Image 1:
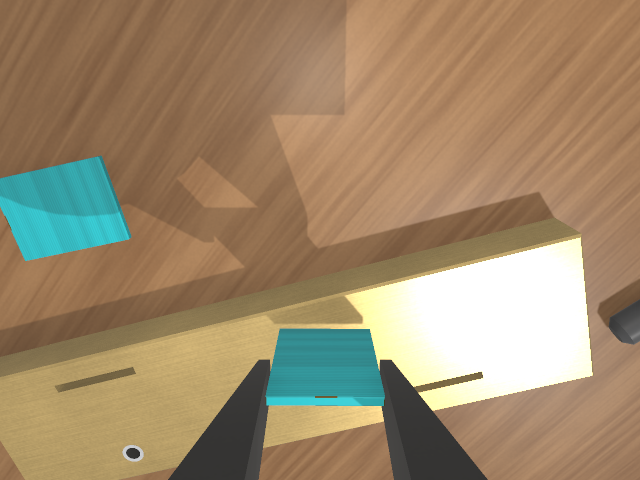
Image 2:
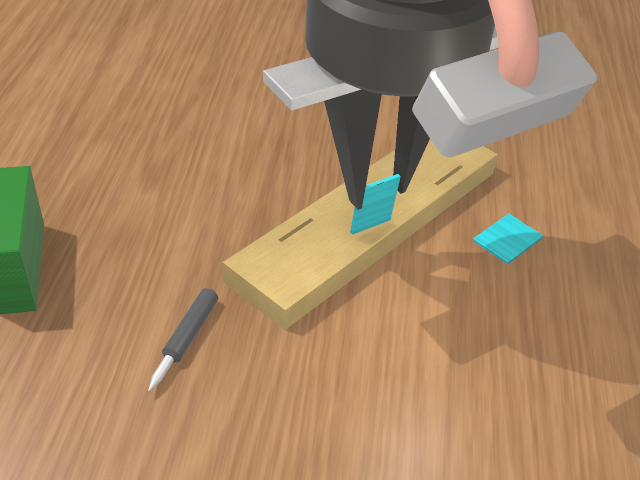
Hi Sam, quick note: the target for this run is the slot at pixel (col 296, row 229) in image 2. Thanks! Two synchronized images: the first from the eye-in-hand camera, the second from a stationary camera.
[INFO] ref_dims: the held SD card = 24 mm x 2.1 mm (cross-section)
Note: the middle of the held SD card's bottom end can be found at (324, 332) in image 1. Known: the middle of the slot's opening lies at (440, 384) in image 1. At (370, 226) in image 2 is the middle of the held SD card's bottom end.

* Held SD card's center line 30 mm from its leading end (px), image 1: (325, 396)
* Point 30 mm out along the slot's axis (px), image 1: (473, 466)
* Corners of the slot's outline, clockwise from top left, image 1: (398, 390), (482, 371), (483, 378), (400, 396)
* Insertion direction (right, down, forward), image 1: [0.00, -0.34, 0.94]
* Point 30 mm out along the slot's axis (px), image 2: (298, 185)
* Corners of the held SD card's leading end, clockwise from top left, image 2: (350, 232), (388, 218), (390, 220), (352, 235)
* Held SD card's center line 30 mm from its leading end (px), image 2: (379, 184)
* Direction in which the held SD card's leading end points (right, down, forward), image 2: [-0.10, 0.67, 0.73]
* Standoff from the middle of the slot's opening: 3.2 mm
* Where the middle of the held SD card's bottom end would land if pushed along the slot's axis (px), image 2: (369, 230)
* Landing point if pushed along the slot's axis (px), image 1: (324, 326)

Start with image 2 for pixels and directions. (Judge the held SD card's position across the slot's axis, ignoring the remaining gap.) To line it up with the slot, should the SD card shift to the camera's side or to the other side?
the camera's side

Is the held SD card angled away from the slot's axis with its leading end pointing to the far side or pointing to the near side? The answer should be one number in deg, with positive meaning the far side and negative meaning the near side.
4

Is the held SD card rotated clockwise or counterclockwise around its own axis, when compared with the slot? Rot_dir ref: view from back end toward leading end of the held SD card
Clockwise
